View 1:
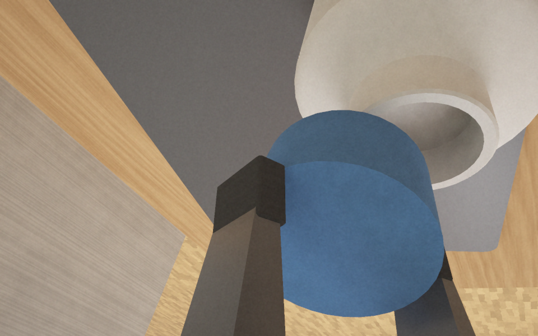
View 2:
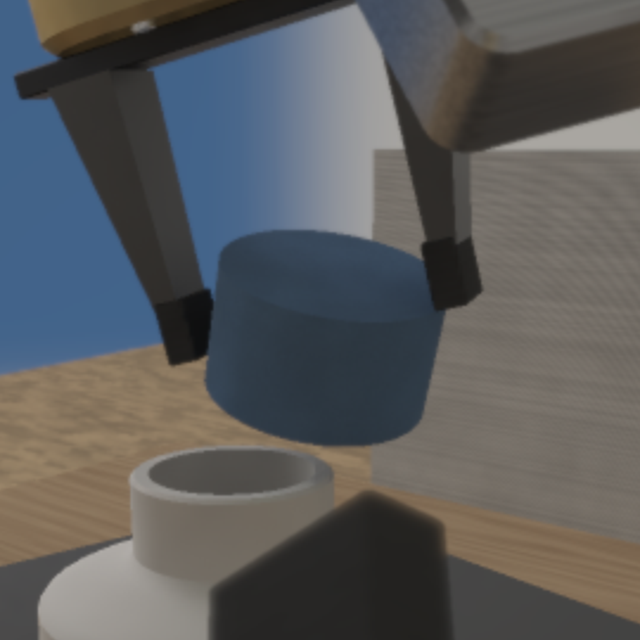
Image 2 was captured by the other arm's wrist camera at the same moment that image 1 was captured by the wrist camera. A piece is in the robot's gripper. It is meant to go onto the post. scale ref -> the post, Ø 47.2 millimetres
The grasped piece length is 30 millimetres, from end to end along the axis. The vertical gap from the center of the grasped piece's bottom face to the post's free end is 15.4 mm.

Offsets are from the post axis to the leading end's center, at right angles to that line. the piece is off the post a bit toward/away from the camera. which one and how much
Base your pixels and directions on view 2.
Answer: away, 13.1 mm

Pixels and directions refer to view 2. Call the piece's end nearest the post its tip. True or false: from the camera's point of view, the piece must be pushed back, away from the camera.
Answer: False

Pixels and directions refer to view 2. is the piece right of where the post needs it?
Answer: yes

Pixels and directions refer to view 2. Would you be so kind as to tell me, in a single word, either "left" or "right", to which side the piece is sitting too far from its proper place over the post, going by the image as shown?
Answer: right

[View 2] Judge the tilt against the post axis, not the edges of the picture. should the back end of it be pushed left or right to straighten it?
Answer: left

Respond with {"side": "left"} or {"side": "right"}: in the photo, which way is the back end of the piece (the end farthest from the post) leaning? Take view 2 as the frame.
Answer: {"side": "right"}

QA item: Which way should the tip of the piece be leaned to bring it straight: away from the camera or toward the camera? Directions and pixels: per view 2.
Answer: The tip should be leaned 14.9° toward the camera.

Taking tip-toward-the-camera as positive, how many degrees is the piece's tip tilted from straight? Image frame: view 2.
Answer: -14.9 degrees

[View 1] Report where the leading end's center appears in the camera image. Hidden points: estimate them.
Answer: (342, 184)

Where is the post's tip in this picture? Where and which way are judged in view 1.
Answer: (417, 148)

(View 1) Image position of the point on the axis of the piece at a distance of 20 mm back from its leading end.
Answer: (336, 223)

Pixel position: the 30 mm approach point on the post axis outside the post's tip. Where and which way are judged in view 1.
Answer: (423, 224)

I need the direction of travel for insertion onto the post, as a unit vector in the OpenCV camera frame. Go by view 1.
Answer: [0.21, -0.74, 0.64]

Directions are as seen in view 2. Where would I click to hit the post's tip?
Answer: (231, 470)

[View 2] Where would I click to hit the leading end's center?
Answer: (314, 391)

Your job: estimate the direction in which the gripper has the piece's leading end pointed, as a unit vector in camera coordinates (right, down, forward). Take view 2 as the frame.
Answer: [-0.13, 0.85, 0.51]

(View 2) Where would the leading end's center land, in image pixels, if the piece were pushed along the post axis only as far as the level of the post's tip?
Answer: (314, 454)

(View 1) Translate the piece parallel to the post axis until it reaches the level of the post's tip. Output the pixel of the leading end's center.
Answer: (345, 151)
